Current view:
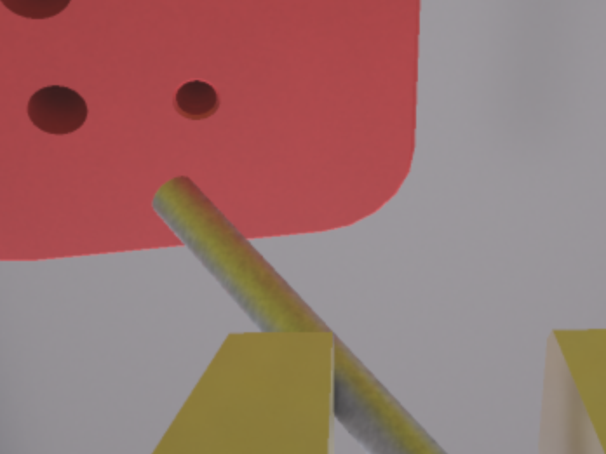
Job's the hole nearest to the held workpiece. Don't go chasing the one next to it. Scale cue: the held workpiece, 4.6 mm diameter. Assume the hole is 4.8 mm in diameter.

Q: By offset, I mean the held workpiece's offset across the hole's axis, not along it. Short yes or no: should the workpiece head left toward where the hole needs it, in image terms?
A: No
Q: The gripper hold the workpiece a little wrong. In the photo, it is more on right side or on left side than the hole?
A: Left side
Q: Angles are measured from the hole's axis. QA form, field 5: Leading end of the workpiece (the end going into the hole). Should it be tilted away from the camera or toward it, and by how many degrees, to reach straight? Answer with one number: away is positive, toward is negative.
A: 9°
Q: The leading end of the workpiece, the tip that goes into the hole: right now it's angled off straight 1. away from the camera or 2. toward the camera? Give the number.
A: 2
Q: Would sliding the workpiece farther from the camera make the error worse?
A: No
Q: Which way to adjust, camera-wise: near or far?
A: Far.
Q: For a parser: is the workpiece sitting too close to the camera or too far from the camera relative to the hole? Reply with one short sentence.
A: It is too close to the camera.
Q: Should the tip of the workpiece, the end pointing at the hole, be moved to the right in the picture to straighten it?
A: Yes
